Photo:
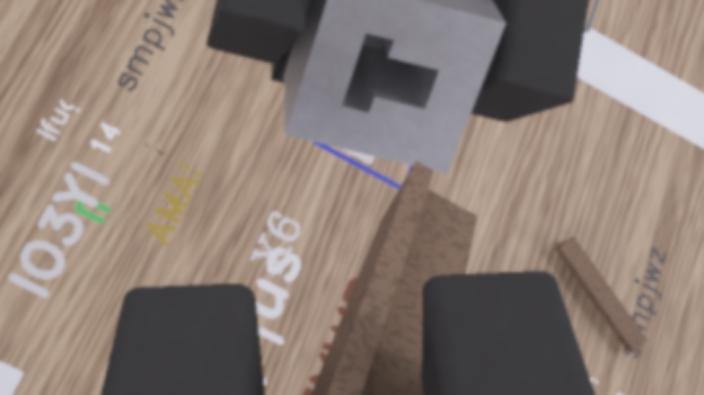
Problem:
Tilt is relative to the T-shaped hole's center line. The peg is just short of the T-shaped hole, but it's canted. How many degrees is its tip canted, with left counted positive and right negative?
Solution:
-15°

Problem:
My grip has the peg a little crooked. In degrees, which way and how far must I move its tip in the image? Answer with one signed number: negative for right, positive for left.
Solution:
15°

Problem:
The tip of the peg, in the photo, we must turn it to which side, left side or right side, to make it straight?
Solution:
left

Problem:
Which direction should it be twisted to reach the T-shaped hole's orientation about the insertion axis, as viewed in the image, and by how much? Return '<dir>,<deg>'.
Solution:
counterclockwise,8

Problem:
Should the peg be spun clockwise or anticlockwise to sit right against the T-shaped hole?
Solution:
anticlockwise

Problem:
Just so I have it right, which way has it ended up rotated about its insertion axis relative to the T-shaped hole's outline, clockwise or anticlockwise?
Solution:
Clockwise

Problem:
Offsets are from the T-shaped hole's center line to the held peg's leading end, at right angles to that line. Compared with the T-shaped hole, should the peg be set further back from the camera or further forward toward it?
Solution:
Further forward

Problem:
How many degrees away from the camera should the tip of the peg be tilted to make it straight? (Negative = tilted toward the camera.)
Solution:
-9°

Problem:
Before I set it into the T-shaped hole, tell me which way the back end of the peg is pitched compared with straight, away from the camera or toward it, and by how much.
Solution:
Toward the camera by 9°

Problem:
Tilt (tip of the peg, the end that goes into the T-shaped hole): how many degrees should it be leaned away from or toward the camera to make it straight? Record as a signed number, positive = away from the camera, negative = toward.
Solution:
-9°
